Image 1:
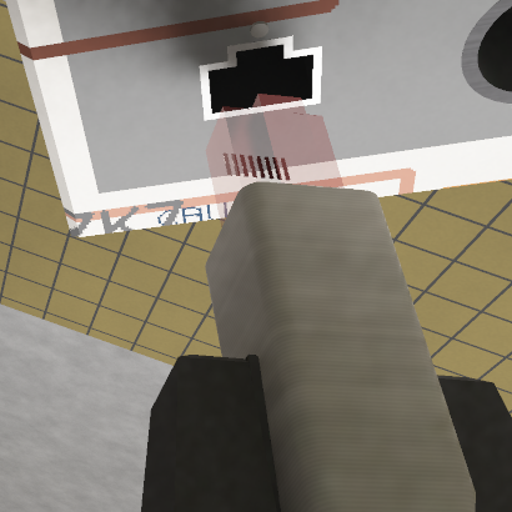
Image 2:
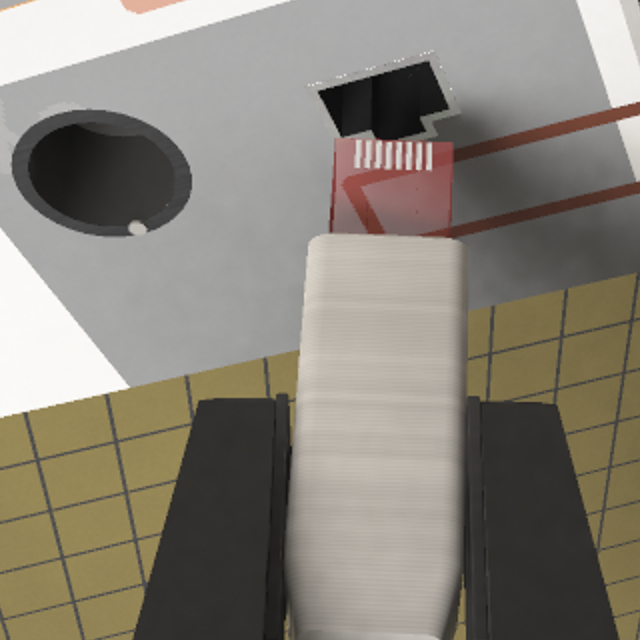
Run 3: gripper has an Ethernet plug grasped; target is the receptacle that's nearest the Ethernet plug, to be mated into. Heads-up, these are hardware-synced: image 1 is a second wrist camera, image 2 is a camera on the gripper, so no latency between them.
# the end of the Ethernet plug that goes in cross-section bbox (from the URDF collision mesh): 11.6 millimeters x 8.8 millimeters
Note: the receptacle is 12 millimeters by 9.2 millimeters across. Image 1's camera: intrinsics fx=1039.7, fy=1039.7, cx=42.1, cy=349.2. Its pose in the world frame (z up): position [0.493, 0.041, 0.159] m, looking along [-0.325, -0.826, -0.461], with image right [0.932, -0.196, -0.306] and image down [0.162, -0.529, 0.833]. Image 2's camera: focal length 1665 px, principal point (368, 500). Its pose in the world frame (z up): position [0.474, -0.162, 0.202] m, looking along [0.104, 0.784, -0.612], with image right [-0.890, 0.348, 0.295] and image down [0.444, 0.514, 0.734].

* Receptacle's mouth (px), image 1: (261, 84)
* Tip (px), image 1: (262, 131)
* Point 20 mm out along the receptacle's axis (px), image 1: (284, 215)
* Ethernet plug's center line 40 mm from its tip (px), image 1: (340, 436)
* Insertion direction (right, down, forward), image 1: [-0.01, -0.84, 0.54]
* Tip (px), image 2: (393, 161)
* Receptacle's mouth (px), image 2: (384, 99)
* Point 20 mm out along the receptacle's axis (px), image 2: (383, 247)
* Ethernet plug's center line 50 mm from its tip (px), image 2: (371, 609)
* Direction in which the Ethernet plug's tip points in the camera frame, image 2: [0.05, -0.86, 0.50]
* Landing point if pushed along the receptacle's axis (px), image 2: (393, 103)
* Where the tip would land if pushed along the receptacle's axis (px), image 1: (253, 81)
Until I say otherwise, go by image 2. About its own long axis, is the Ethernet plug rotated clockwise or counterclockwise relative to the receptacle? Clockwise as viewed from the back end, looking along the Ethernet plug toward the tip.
Clockwise
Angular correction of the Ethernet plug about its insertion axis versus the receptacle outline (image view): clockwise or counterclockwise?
counterclockwise
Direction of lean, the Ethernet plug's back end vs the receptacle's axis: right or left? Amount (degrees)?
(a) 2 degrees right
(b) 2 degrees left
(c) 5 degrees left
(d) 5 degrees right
b
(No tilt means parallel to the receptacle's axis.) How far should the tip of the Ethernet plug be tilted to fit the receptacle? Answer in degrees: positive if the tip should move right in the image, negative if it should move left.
-2°
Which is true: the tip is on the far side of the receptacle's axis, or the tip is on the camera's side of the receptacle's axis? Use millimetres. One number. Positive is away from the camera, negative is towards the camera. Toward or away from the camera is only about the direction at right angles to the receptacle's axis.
0.4
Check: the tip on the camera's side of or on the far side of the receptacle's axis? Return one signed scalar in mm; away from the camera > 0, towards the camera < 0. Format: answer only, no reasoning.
0.4
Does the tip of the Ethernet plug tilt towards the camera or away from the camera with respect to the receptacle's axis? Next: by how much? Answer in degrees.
Towards, 3 degrees
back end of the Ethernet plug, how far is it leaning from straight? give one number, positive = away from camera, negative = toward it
+3°
